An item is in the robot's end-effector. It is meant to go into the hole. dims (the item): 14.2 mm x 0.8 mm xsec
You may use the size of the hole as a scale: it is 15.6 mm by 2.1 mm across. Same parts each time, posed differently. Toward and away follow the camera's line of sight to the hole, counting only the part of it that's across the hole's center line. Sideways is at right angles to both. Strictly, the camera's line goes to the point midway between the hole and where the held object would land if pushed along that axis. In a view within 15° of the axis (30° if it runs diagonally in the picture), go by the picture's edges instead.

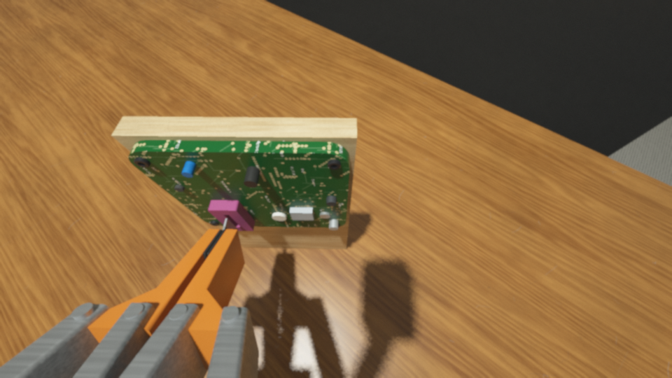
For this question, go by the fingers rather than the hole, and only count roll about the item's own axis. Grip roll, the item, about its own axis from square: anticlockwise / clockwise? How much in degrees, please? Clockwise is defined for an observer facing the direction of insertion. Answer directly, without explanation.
0°
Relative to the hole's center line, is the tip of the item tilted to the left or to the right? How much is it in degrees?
0°
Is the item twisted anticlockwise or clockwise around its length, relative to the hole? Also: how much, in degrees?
0°
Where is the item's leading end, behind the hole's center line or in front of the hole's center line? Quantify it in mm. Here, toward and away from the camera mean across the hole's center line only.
0.0 mm
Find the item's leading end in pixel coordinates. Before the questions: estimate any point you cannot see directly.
(232, 223)
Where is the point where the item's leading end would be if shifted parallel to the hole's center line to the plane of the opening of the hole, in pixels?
(232, 221)
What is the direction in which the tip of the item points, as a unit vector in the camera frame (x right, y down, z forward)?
[0.02, -0.87, 0.49]

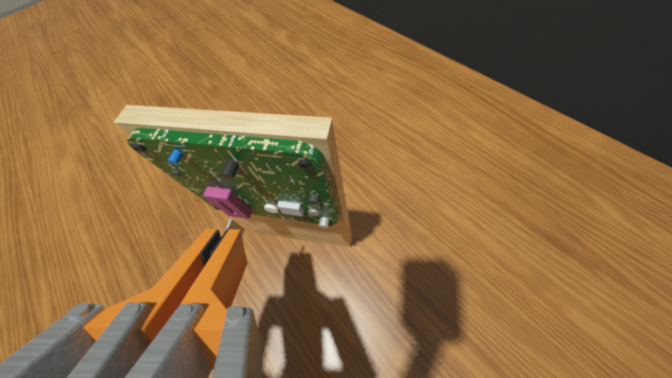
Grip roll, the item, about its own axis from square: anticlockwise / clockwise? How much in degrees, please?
Anticlockwise, 6°
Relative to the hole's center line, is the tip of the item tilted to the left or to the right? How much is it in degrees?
0°
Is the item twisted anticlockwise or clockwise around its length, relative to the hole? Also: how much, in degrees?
0°
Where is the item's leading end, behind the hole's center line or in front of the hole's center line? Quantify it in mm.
In front, 8.0 mm
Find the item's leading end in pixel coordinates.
(238, 224)
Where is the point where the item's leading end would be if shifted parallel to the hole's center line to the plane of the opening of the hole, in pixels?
(243, 208)
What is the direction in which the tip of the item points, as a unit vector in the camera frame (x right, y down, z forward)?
[0.18, -0.88, 0.44]

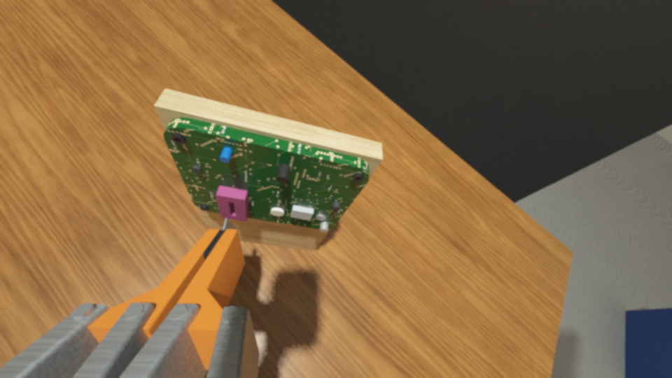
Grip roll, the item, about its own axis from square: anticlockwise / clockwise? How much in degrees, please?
0°
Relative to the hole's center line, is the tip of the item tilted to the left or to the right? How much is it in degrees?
Left, 3°
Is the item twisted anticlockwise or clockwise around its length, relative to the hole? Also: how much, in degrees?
Anticlockwise, 17°
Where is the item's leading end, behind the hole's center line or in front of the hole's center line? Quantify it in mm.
Behind, 0.7 mm
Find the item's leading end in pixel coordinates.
(232, 223)
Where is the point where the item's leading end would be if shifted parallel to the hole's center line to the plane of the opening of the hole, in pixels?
(236, 211)
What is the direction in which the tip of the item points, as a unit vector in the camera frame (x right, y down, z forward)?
[0.02, -0.87, 0.49]

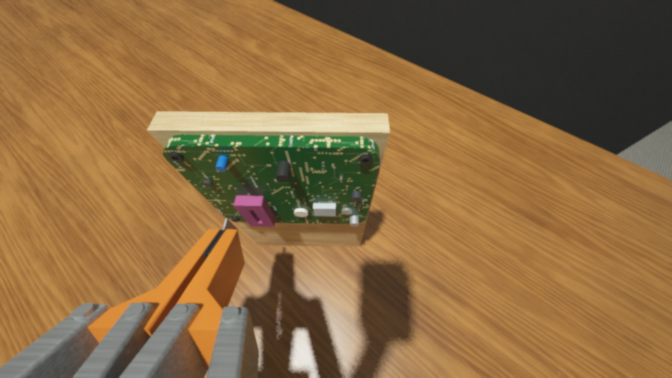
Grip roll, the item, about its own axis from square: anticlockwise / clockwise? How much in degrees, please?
0°
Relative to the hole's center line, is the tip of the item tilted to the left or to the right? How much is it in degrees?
0°
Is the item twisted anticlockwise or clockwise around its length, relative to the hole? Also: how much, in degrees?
0°
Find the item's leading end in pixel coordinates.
(232, 223)
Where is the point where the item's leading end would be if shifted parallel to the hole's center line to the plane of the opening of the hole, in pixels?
(233, 216)
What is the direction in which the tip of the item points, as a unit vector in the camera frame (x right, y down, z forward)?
[0.02, -0.87, 0.49]

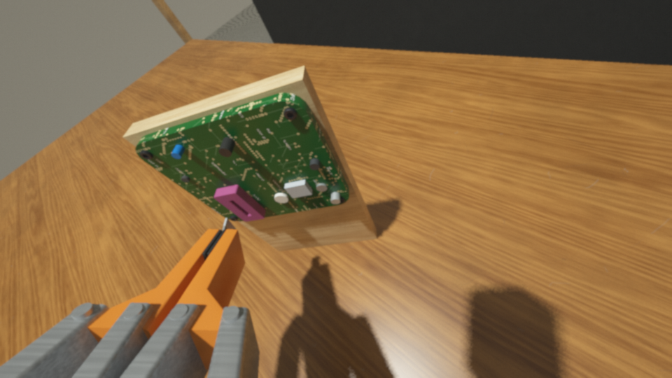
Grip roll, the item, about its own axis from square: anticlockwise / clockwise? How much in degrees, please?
0°
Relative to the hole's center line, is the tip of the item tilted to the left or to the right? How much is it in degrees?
Left, 2°
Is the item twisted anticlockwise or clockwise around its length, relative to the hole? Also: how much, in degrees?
Clockwise, 18°
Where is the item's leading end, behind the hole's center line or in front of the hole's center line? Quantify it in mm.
In front, 2.1 mm
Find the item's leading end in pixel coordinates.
(231, 224)
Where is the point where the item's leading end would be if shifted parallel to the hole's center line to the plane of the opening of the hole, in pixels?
(237, 205)
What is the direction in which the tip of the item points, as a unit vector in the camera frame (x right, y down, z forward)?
[0.00, -0.84, 0.55]

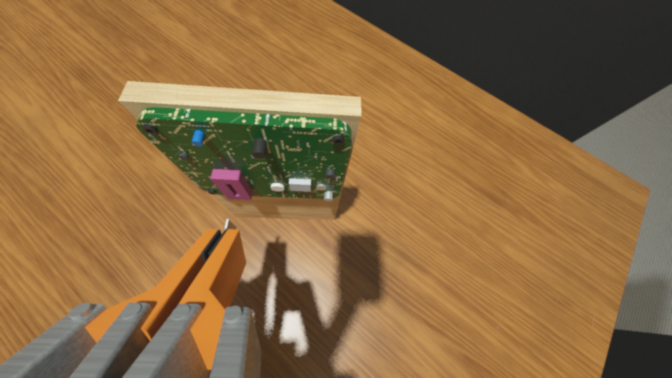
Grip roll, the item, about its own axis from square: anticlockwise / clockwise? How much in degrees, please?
Clockwise, 7°
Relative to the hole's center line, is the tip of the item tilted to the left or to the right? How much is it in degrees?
Right, 2°
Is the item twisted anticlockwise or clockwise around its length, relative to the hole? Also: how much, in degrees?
Clockwise, 2°
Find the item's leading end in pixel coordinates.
(232, 223)
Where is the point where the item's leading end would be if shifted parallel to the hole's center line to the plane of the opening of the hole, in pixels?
(238, 190)
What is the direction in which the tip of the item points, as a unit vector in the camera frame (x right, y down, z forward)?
[0.05, -0.92, 0.40]

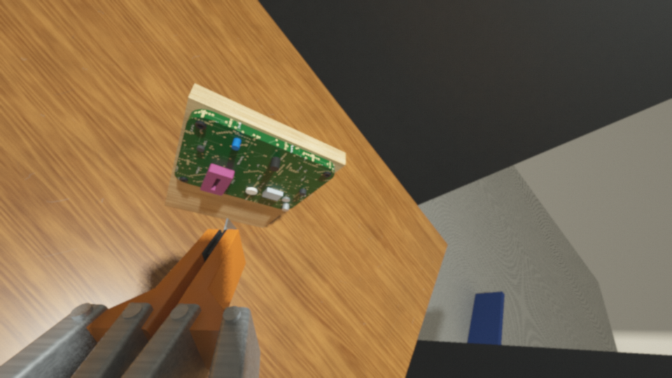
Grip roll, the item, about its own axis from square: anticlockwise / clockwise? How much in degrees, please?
Clockwise, 4°
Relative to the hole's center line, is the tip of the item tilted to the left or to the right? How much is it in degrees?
0°
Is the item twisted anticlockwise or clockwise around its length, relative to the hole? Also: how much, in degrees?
Anticlockwise, 31°
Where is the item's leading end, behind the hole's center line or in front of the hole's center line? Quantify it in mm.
In front, 20.8 mm
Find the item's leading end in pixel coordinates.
(232, 223)
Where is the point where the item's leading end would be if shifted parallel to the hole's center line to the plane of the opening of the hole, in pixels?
(244, 173)
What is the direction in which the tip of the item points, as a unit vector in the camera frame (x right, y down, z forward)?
[0.02, -0.87, 0.49]

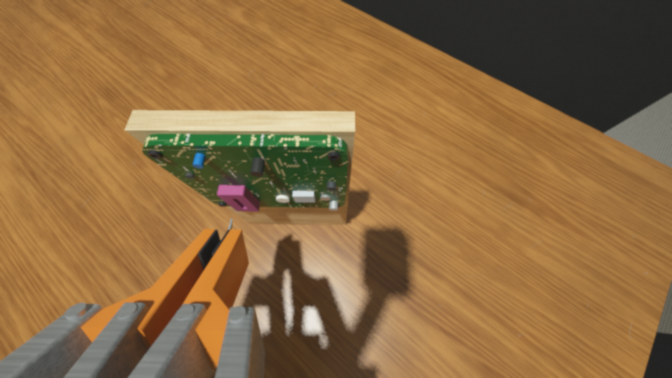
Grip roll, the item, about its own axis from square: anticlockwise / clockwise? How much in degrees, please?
Clockwise, 21°
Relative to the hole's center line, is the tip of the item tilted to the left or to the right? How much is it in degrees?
Right, 3°
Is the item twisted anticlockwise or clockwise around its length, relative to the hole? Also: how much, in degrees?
Clockwise, 21°
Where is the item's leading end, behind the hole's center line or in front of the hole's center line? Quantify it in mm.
In front, 5.0 mm
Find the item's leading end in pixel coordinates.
(231, 223)
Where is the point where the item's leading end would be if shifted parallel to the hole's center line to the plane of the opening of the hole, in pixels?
(235, 200)
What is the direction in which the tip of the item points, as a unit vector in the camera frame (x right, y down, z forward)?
[0.02, -0.87, 0.49]
